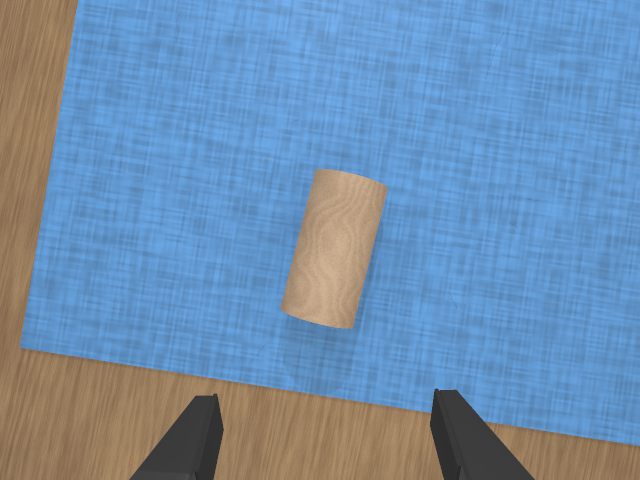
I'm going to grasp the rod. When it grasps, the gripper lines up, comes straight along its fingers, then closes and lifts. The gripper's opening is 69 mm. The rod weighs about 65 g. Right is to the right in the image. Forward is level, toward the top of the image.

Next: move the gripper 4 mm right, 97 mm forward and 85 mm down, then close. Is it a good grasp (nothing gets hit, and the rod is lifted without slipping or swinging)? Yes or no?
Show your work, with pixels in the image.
Open fingertips: (265, 163) and (398, 160)
Their height above the table: 41 mm
Way in: clear.
The fingers overlap it by 5 mm from their tips.
They meet a corner or a slope.
That's too steep for friction to hold.
Answer: No

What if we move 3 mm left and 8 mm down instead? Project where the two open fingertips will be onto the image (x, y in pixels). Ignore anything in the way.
(217, 404) and (418, 399)

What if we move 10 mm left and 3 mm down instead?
(193, 408) and (400, 404)

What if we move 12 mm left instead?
(184, 411) and (394, 406)

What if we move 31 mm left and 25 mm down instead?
(153, 388) and (334, 384)

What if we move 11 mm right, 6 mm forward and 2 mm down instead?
(255, 390) and (464, 385)

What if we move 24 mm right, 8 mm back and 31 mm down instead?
(299, 403) and (474, 399)

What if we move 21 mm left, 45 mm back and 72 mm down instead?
(210, 453) and (353, 449)
